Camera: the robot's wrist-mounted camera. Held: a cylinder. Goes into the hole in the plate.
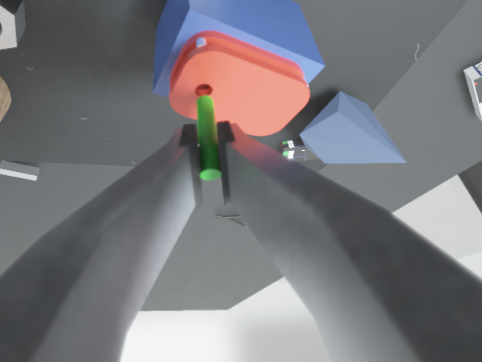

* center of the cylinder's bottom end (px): (204, 101)
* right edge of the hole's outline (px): (212, 89)
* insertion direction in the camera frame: [-0.05, -0.82, 0.58]

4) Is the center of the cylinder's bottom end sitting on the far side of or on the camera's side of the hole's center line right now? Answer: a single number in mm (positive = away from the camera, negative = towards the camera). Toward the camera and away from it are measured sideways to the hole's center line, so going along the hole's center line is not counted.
0.0
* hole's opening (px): (203, 90)
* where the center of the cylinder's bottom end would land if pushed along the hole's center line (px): (204, 90)
